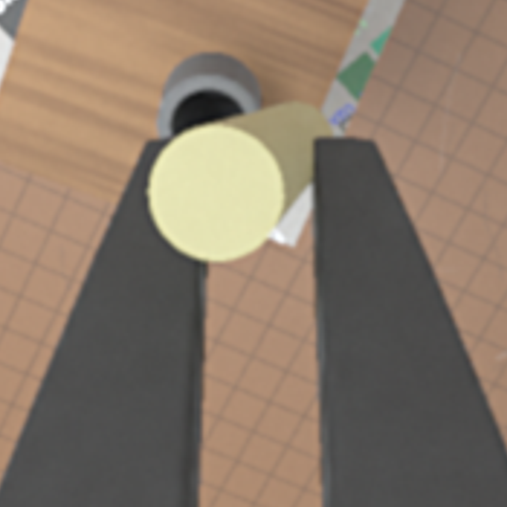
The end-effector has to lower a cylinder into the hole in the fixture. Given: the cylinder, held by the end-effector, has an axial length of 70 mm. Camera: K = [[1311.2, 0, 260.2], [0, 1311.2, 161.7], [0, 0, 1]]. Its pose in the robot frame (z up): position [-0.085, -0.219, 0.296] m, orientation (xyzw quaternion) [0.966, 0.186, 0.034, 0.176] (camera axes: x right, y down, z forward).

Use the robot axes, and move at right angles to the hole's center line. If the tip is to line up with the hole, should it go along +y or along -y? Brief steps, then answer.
Move right ≈ -11.0 mm, along [0.94, 0.35, 0.00]
Move to the far side ≈ 0.1 mm, along [0.35, -0.94, 0.00]
y: -11.0 × 0.35 + 0.1 × -0.94 = -3.9 mm
Final answer: -y
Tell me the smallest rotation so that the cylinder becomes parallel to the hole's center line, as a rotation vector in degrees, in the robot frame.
[13, 12, 0]
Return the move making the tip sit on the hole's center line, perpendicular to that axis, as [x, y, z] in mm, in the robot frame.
[-10.3, -4.0, 0.0]
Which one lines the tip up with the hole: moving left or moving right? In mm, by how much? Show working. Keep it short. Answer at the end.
Tip at x=294, y=140, hole at x=208, y=125
Gap along the axis ≈ 5.5 mm
Pushed straight in, it lands at x=293, y=126
Its miss has a component of 84.8 px right
Scale that way ≈ 7.7 px/mm
Offset = 84.8 / 7.7 = 11.0 mm
Final answer: left, 11.0 mm
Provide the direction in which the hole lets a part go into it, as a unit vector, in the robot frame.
[0.00, 0.00, -1.00]
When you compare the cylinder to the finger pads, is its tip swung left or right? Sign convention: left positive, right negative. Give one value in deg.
-6
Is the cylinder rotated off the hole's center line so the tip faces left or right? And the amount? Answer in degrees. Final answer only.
right, 7 degrees
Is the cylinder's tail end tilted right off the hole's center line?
no
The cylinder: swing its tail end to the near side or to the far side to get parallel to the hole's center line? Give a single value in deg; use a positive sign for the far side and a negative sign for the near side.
16
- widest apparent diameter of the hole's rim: 78 px
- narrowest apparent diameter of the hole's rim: 73 px
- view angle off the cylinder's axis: 6 degrees
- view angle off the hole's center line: 19 degrees
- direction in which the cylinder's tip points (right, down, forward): [0.11, -0.07, 0.99]
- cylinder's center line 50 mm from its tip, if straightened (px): x=308, y=327
